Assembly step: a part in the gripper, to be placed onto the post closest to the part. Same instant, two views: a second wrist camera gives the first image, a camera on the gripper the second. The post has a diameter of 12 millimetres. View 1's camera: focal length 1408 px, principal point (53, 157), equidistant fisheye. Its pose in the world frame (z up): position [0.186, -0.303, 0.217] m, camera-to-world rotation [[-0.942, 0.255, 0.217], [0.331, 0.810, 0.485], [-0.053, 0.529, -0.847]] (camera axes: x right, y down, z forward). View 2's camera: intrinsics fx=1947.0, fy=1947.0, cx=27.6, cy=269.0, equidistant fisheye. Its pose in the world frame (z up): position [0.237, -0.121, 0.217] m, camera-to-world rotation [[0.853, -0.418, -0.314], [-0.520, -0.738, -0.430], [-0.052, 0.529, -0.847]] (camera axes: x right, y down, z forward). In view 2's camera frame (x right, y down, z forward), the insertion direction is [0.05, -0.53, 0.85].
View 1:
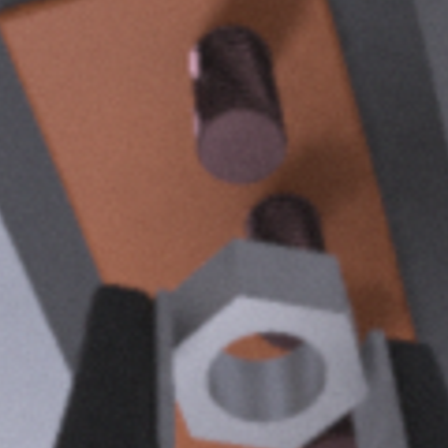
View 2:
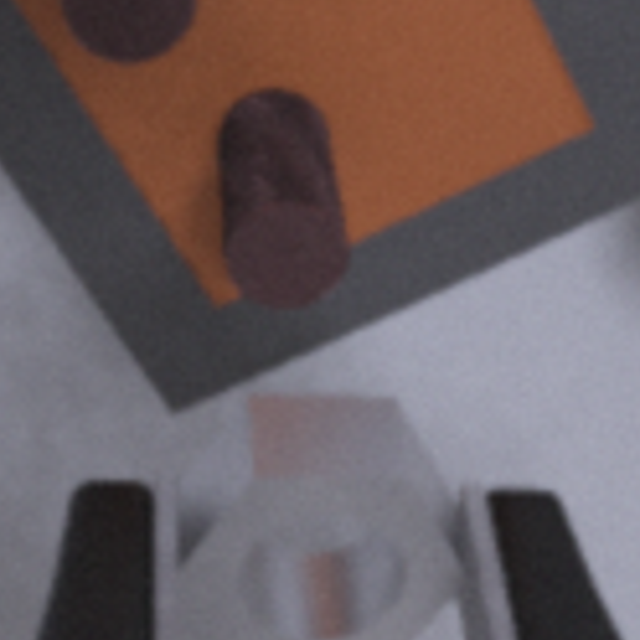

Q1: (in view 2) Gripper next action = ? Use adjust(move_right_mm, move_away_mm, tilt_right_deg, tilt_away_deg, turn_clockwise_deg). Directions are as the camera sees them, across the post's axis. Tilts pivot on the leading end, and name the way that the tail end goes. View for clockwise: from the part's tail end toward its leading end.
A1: adjust(0.0, 0.0, 0, 0, 0)
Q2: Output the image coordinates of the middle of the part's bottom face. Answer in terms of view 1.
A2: (260, 316)
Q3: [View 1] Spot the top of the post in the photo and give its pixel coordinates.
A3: (242, 148)
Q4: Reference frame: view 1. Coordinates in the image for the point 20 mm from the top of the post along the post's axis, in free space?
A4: (252, 238)
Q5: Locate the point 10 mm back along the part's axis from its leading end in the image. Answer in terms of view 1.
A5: (267, 377)
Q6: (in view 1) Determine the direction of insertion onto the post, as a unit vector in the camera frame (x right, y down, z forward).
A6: [0.05, -0.53, 0.85]
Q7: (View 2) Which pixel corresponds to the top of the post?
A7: (287, 260)
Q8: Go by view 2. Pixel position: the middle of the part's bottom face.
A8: (313, 493)
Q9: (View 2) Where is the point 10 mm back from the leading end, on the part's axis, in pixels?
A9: (322, 577)
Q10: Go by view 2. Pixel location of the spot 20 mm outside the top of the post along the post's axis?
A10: (301, 385)
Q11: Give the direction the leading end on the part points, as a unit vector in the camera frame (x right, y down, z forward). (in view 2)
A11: [0.05, -0.53, 0.85]
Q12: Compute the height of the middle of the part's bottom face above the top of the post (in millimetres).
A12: 35 mm
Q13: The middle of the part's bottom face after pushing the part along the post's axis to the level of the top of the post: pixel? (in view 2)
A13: (287, 260)
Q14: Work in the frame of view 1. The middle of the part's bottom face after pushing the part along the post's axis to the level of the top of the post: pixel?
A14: (242, 148)
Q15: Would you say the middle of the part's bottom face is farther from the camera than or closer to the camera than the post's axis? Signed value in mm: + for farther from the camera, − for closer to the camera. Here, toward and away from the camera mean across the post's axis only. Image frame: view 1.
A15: 0
